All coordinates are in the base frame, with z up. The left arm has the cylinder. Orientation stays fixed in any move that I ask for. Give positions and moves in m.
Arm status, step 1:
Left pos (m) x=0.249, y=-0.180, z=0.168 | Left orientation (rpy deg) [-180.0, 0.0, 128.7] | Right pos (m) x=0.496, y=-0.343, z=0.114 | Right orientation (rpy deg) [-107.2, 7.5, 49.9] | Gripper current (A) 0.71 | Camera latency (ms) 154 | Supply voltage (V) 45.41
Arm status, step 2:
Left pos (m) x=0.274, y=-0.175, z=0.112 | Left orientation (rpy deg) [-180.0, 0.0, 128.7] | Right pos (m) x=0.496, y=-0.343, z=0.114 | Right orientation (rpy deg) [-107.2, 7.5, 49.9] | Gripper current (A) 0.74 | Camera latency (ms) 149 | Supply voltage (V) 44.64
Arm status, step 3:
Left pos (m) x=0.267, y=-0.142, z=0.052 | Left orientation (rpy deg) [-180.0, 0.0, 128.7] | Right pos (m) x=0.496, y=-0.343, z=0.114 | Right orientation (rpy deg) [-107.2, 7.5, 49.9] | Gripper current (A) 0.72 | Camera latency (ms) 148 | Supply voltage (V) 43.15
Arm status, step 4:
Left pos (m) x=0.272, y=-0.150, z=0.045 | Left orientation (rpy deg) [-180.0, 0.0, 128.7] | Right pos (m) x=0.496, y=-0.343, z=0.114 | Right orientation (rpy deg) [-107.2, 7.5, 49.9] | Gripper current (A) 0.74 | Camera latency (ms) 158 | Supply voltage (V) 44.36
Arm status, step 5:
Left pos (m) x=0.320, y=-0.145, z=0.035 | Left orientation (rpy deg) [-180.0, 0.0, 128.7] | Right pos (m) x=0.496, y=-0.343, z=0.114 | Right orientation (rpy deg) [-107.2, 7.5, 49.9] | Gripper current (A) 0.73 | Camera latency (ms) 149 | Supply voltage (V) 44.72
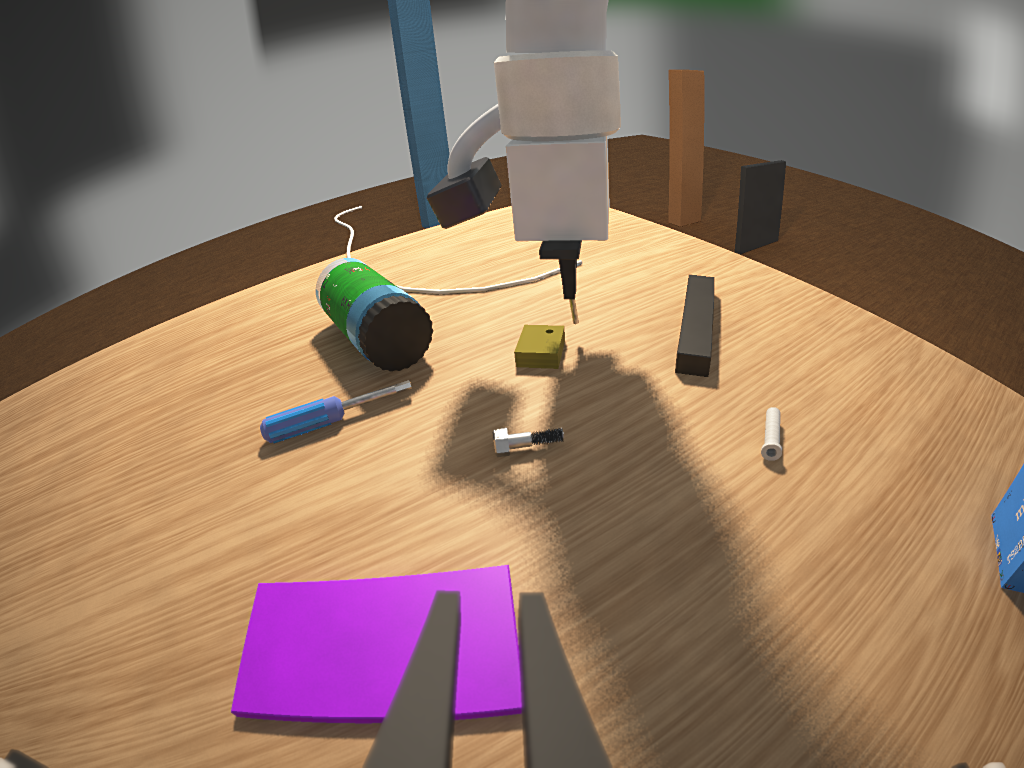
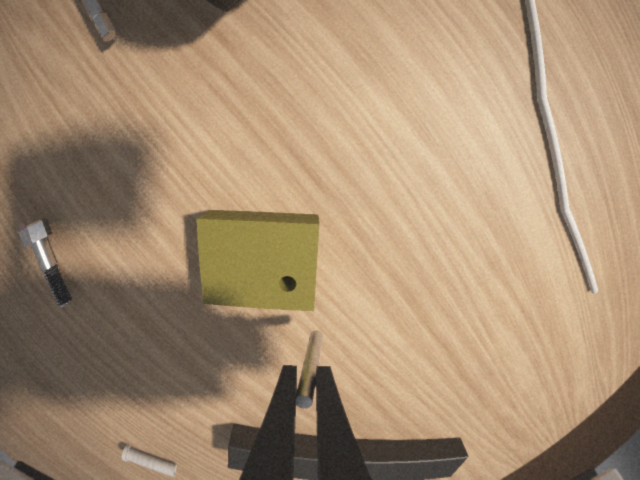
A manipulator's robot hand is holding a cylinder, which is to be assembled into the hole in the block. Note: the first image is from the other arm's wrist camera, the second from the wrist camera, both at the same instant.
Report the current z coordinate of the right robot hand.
0.114 m
